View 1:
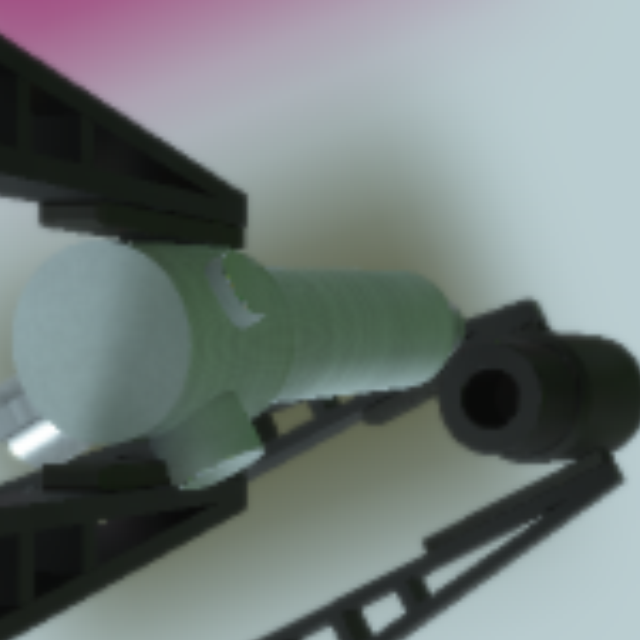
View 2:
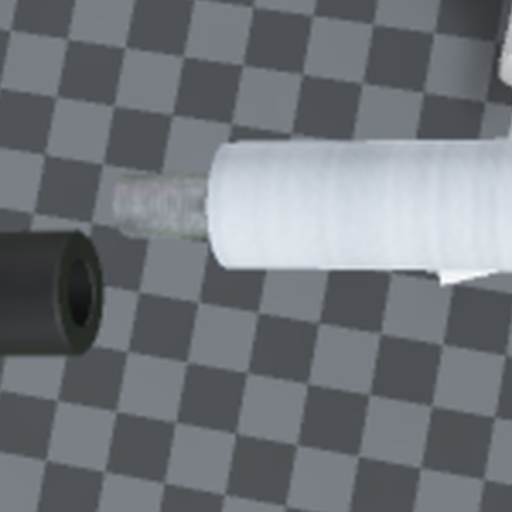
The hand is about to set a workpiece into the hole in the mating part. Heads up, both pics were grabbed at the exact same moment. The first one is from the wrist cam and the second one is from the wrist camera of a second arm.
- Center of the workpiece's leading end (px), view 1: (439, 327)
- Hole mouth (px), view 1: (490, 397)
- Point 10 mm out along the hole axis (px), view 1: (457, 398)
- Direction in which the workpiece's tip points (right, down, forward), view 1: [0.29, -0.08, 0.96]
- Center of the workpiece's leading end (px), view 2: (124, 204)
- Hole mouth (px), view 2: (81, 292)
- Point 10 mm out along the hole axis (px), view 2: (175, 290)
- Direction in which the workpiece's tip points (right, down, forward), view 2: [-0.94, -0.03, 0.35]
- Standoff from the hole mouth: 4.8 mm
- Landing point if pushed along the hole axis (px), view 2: (80, 206)
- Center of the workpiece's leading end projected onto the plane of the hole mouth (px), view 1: (455, 328)
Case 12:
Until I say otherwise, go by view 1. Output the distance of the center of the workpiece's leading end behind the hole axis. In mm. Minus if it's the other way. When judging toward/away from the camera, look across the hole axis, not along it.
+4.3
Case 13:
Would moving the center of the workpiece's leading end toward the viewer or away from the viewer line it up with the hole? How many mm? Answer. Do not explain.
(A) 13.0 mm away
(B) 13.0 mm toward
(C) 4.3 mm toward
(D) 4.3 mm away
C
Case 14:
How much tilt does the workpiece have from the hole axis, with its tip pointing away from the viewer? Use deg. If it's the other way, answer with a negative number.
0
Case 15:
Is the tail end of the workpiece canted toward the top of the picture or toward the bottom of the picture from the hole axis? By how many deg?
Down, 3°
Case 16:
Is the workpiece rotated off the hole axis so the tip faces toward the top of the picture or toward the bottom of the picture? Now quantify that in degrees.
Up, 3°
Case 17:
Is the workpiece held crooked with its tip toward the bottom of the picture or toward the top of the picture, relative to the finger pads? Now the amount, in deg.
Up, 3°
